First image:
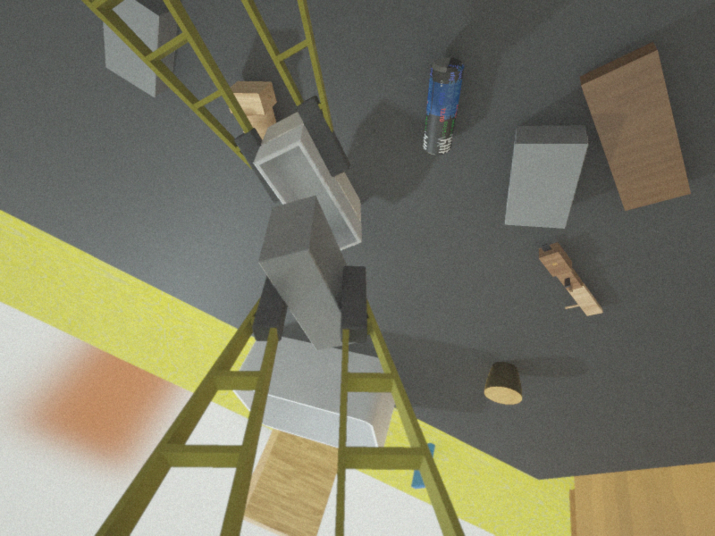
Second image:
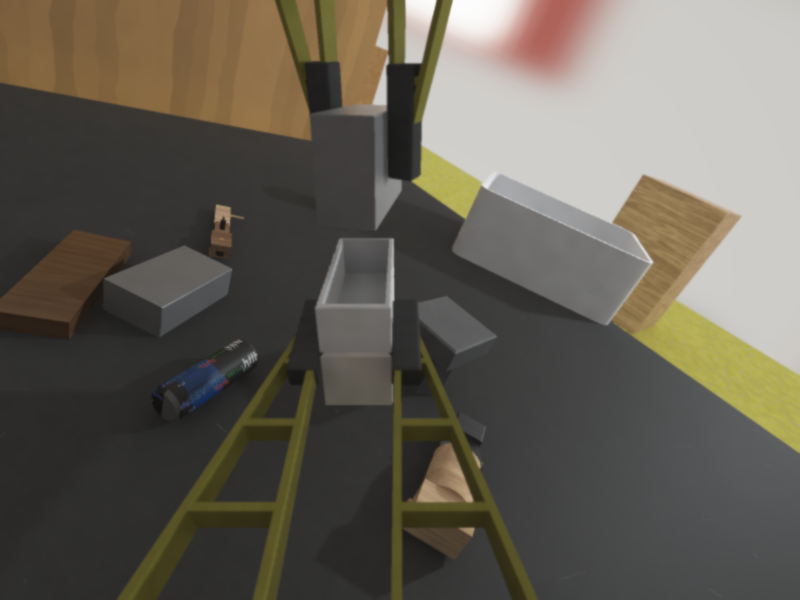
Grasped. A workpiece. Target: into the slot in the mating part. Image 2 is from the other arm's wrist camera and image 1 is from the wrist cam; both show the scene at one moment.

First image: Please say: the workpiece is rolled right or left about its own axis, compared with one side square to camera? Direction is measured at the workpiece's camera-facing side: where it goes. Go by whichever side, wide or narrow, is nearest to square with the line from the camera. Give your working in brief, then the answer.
Across its leading end, its midline runs from [299, 254] to [338, 245]
Square to the camera, that would run from [297, 248] to [339, 252]
So it's rolled about 25° left
=> Left
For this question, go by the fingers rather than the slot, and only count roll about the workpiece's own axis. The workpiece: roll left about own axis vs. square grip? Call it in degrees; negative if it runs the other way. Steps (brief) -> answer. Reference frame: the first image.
Across its leading end, its midline runs from [299, 254] to [338, 245]
Square in the fingers, that would run from [297, 249] to [339, 250]
So it's rolled about 18° left
=> 18
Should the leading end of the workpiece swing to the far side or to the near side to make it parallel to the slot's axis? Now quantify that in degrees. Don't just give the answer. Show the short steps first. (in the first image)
If it were straight, the workpiece would be seen about 39° from end-on
It's seen about 41° from end-on
Its back end leans 41 - 39 = 2° to the far side, so its leading end points to the near side
=> Far side, 2 degrees
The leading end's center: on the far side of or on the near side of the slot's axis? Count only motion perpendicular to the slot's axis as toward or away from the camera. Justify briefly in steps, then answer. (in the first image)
The first image: leading end at [318, 250], slot at [312, 206]
The second image: leading end at [365, 207], slot at [360, 266]
Let g be the gap along the axis, d the offset away from the first image's camera, and s the offset to the right in the first image
s ≈ 4.7 mm
In the first image it looks 17.3 mm out along the axis: 0.54 g + 0.84 d - 0.02 s = 17.3
In the second image it looks 20.1 mm out along the axis: 0.91 g + 0.31 d + 0.27 s = 20.1
Solving: g = 17.5 mm, d = 9.5 mm
=> Far side
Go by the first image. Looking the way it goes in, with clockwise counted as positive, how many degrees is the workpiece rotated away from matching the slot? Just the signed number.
+9
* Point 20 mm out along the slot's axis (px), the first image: [308, 234]
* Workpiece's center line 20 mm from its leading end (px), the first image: [315, 285]
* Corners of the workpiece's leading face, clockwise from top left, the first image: [272, 206], [315, 194], [356, 286], [320, 294]
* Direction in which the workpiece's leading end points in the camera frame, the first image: [-0.01, -0.68, 0.73]
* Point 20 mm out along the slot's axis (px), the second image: [358, 209]
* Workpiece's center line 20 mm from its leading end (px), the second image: [364, 145]
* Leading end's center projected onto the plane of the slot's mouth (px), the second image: [367, 254]
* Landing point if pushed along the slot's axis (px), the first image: [321, 225]
